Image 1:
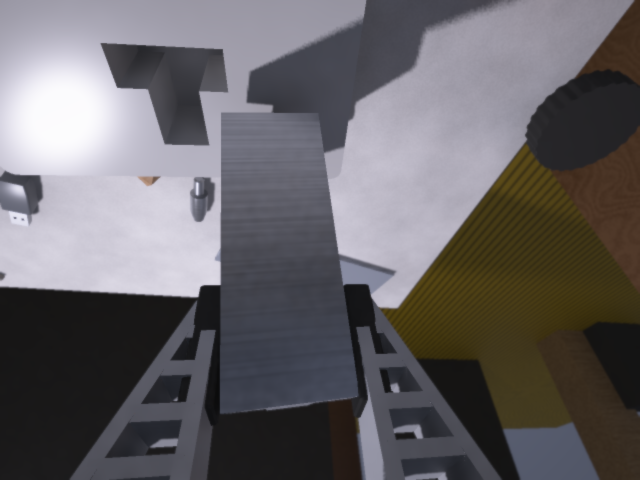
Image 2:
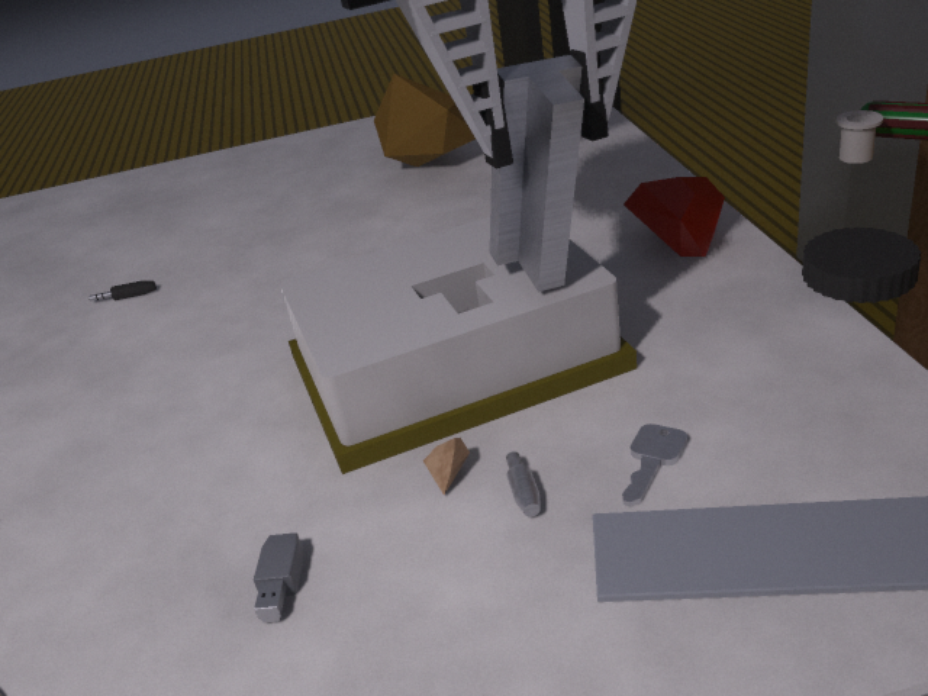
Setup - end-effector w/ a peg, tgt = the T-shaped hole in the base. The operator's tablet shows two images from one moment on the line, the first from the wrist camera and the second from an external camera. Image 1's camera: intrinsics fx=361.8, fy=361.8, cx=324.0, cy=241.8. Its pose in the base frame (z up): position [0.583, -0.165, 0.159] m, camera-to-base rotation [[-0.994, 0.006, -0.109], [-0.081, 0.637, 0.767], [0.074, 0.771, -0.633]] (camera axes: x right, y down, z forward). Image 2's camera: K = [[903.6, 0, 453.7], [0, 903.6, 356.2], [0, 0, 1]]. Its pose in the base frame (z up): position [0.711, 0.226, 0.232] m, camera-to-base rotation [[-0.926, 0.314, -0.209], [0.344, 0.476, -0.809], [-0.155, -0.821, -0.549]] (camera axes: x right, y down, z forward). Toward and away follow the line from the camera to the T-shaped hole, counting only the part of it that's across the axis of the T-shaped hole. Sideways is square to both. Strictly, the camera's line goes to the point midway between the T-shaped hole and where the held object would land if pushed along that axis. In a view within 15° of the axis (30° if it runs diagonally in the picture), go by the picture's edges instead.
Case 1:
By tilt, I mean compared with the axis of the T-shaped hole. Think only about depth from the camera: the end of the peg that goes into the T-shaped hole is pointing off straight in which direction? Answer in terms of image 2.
Away from the camera

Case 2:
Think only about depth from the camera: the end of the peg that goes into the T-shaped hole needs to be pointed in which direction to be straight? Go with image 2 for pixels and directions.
Toward the camera

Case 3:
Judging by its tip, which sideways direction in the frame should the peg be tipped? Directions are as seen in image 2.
Right

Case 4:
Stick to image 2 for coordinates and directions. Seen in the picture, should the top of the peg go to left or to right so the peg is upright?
left

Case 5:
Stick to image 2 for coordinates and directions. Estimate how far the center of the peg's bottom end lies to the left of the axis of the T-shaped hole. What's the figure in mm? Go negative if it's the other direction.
-33

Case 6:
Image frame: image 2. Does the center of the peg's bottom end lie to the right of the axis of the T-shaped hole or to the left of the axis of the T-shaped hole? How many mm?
right, 33 mm

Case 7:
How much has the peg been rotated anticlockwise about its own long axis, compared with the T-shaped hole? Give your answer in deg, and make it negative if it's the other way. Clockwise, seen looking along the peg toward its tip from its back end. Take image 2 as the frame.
-1

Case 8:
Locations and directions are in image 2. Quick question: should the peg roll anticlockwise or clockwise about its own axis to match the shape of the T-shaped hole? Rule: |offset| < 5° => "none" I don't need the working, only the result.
none

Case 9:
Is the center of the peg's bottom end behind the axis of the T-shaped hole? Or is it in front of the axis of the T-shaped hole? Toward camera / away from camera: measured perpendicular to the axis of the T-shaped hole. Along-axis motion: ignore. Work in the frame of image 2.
in front

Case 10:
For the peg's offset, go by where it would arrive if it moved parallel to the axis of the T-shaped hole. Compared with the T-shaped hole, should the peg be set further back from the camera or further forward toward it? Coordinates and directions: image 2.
Further back

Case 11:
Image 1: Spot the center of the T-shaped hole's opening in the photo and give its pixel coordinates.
(176, 101)

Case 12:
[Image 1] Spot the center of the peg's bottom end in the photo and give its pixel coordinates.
(271, 144)

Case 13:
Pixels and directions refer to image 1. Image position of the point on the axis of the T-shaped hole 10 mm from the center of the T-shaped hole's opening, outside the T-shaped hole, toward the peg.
(170, 117)

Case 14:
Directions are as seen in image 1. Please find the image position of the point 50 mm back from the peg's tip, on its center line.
(280, 278)

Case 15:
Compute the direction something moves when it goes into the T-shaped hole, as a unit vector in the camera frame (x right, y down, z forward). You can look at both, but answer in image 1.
[-0.07, -0.77, 0.63]

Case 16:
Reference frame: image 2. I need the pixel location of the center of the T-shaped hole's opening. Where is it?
(461, 290)

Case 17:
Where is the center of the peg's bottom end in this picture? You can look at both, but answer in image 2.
(536, 266)

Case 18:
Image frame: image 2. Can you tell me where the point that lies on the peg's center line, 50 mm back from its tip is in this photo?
(544, 164)

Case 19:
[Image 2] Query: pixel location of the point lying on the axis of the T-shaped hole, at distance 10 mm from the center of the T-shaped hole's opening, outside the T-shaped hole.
(457, 270)

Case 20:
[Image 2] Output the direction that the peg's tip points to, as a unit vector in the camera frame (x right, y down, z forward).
[0.01, 0.70, 0.71]

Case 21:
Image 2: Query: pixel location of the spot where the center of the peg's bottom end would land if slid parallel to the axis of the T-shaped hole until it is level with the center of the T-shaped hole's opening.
(538, 280)

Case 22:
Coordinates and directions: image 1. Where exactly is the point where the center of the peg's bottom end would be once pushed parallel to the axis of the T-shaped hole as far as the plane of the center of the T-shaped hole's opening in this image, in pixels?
(271, 133)

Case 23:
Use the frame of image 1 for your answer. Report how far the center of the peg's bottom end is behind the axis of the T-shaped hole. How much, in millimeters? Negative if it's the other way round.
3

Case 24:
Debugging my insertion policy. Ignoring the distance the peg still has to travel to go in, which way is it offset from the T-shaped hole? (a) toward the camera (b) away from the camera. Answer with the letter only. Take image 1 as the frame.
b
